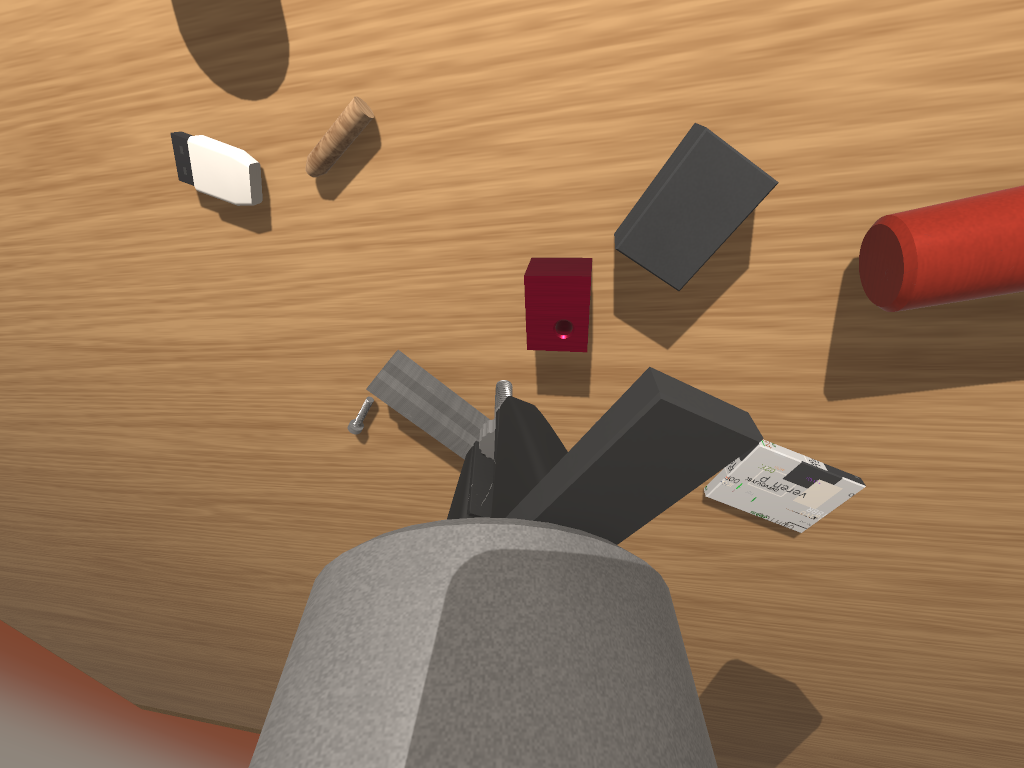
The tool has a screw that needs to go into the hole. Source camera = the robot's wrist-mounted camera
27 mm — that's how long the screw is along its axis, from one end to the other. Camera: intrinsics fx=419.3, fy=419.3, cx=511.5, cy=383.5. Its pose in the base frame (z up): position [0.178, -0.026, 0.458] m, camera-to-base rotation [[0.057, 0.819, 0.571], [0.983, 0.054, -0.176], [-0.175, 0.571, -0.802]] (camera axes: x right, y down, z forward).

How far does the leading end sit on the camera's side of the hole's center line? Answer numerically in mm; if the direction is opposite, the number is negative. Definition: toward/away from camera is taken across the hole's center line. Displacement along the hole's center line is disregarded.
-16.1
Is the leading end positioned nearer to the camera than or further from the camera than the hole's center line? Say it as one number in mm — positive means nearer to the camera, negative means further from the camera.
-16.1
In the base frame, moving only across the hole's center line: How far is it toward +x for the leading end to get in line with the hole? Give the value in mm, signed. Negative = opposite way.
-11.9
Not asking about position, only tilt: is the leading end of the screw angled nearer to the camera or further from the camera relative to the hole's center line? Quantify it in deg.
3.9 degrees nearer
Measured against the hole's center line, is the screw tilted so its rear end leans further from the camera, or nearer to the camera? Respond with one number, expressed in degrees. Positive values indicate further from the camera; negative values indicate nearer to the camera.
3.9
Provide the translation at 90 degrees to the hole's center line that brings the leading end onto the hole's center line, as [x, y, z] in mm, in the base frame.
[-11.9, 19.1, 0.0]
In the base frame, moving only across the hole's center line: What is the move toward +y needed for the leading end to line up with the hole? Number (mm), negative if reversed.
19.1
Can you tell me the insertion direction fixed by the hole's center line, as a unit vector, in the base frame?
[0.00, 0.00, -1.00]
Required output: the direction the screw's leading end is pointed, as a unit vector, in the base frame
[-0.11, -0.17, -0.98]
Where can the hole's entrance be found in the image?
(563, 329)
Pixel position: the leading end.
(504, 385)
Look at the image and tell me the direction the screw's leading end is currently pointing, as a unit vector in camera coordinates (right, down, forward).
[0.00, -0.66, 0.75]
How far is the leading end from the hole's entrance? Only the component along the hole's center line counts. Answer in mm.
21.2 mm
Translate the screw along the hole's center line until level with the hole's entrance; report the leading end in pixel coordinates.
(514, 354)
